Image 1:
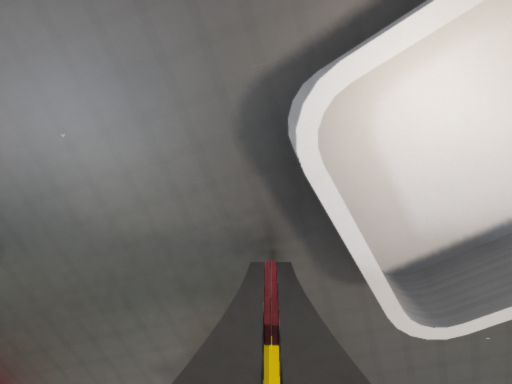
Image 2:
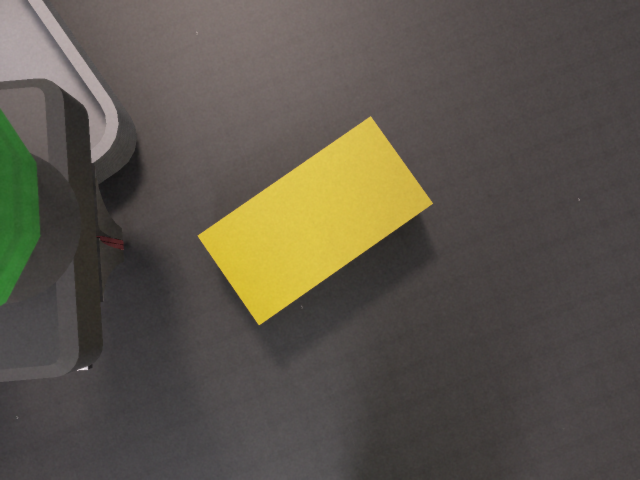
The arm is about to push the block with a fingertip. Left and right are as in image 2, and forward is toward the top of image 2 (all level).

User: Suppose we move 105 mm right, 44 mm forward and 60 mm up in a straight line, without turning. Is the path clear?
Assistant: Yes
